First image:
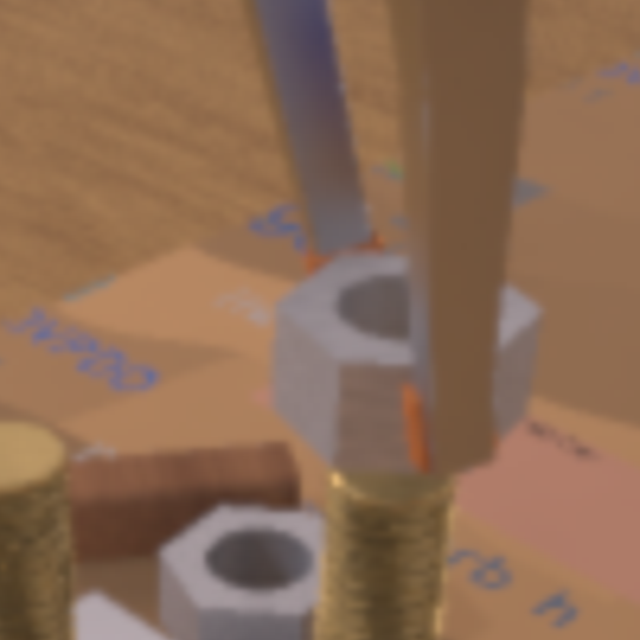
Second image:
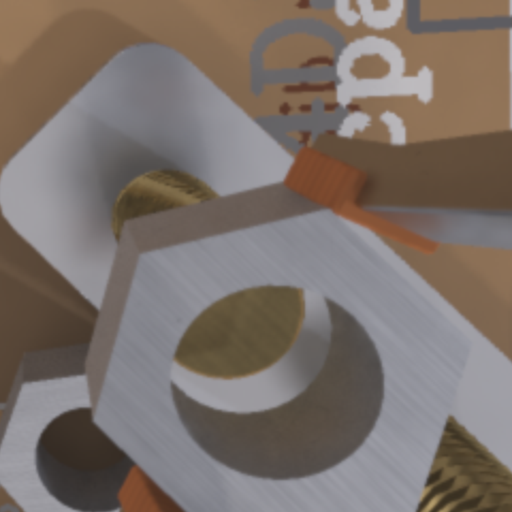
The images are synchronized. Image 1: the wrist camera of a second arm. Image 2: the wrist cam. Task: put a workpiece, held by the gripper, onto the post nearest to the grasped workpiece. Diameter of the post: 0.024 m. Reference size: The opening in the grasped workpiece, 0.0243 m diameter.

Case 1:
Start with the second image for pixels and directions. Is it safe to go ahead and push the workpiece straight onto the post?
Yes. It's lined up and straight, so slide it straight on.
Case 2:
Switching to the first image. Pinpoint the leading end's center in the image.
[398, 413]
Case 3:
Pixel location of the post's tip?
[393, 465]
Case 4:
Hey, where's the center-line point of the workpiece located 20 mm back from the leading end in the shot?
[407, 309]
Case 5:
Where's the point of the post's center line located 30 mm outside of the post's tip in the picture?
[407, 313]
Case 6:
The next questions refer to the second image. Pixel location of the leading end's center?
[239, 330]
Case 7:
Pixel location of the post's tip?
[224, 308]
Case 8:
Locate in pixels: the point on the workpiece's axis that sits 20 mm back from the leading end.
[274, 382]
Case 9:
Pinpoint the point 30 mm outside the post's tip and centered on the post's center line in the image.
[273, 380]
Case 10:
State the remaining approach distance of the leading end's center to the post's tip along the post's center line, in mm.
10.8 mm
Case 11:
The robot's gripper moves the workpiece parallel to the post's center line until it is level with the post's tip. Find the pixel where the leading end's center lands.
[224, 307]
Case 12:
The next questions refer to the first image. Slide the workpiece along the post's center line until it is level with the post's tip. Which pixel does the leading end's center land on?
[393, 465]
